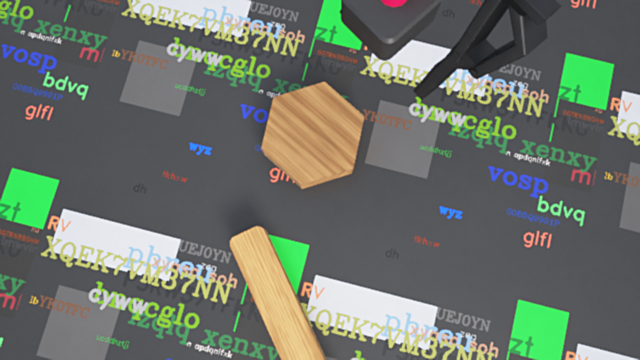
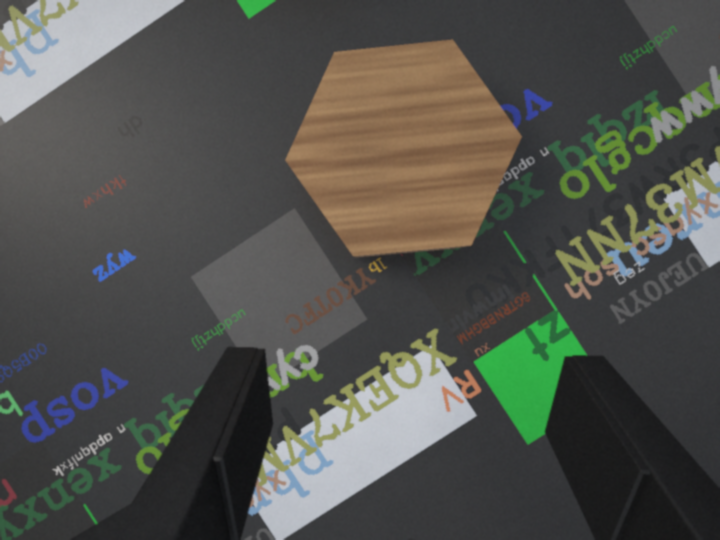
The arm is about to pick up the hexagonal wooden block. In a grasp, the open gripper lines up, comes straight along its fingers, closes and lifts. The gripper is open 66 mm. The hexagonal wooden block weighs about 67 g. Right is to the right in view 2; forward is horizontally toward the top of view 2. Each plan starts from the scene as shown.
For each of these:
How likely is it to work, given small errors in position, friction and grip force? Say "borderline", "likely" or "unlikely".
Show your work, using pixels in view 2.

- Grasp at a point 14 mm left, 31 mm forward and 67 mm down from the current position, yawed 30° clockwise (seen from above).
Open fingertips: (285, 217) and (429, 305)
Their height above the table: 10 mm
Way in: clear.
The fingers overlap it by 12 mm from their tips.
They meet a corner or a slope.
That's too steep for friction to hold.
Answer: unlikely

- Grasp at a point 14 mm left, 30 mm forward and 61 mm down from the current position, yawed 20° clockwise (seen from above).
Open fingertips: (277, 232) and (440, 294)
Their height above the table: 16 mm
Way in: clear.
The fingers overlap it by 7 mm from their tips.
They only catch its edge, so the first finger pushes it aside.
Answer: unlikely
